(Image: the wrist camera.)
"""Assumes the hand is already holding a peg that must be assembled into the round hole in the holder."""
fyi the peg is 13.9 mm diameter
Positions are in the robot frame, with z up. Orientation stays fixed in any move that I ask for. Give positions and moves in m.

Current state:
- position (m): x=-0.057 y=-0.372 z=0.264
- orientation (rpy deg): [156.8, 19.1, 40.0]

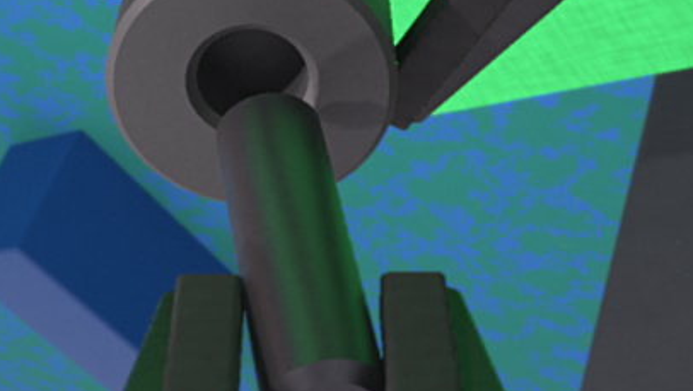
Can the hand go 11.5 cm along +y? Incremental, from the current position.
x=0.000 y=0.115 z=0.000
